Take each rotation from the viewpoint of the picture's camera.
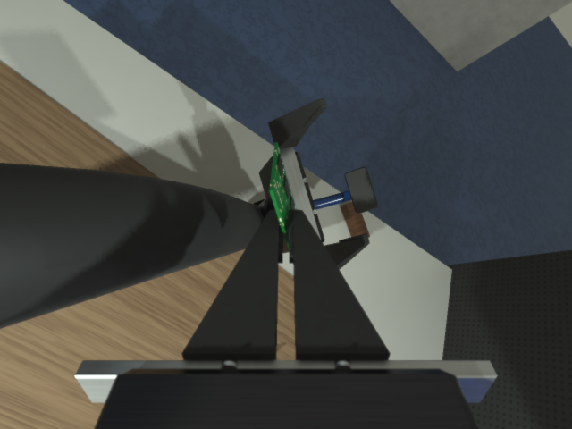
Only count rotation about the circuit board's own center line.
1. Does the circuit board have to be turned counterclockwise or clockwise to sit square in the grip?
Clockwise
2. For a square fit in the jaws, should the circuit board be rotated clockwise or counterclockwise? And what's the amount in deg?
Clockwise, 14 degrees
